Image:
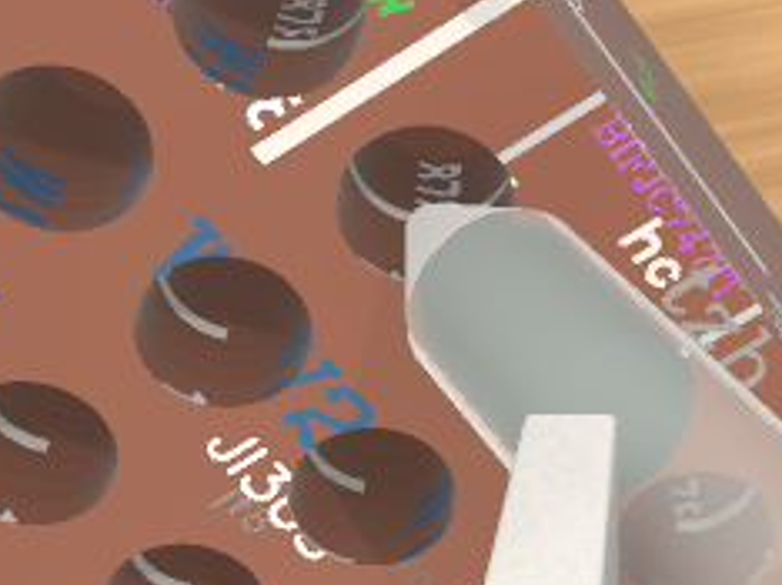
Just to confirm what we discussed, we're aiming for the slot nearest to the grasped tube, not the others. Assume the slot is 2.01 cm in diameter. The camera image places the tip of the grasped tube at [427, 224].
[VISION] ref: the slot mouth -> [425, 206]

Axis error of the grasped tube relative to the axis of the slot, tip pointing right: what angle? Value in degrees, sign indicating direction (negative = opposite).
-26
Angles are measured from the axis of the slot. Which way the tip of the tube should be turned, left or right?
It should be turned to the right.
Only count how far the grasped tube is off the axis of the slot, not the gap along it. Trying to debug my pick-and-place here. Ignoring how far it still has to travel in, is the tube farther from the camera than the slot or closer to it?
Closer
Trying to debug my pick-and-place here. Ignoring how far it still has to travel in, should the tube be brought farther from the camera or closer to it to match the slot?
Farther
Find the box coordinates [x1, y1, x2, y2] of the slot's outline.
[335, 125, 515, 284]
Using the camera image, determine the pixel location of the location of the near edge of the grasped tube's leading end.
[429, 203]
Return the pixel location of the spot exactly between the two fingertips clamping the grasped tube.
[761, 542]
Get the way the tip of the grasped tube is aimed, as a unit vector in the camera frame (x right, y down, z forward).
[-0.52, -0.34, 0.78]
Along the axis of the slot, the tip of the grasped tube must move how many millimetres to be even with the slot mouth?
11.5 mm
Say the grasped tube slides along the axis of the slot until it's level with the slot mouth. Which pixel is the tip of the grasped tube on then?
[433, 175]
